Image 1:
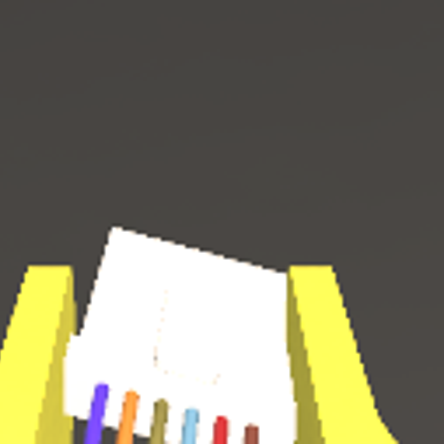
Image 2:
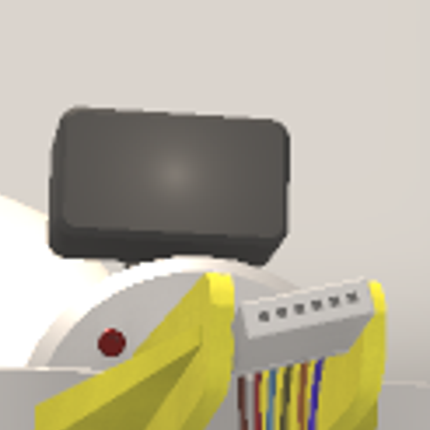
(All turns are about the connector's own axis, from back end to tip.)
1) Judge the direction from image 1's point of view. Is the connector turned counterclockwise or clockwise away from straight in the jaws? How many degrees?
Clockwise, 14.0°
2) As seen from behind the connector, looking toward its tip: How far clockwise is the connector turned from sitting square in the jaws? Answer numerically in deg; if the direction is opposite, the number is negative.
+14.0
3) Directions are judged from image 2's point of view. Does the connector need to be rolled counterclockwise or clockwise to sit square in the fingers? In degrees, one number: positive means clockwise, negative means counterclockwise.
+14.0
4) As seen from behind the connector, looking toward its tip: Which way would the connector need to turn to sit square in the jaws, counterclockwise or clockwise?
Counterclockwise
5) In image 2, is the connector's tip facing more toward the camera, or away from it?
Toward
